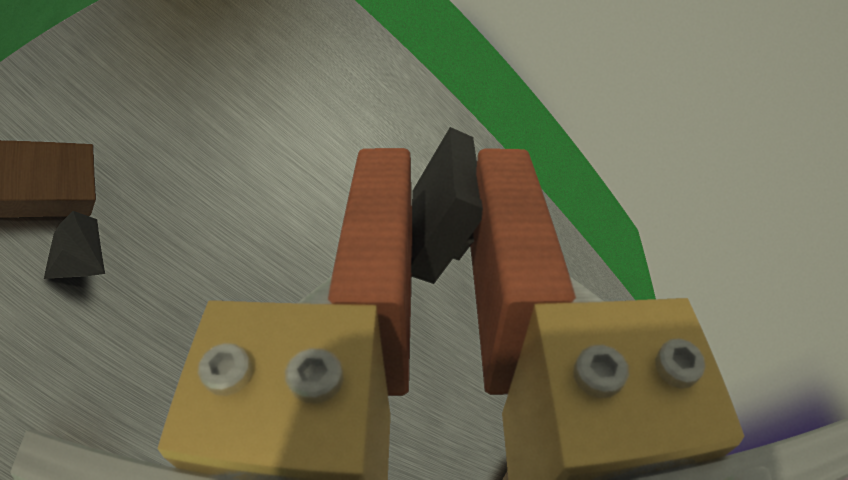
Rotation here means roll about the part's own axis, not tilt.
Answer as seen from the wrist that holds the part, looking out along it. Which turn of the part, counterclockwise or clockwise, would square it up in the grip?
Counterclockwise
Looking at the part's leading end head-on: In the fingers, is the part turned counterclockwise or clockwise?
Counterclockwise
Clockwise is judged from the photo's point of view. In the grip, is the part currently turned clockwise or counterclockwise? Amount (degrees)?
Clockwise, 26 degrees
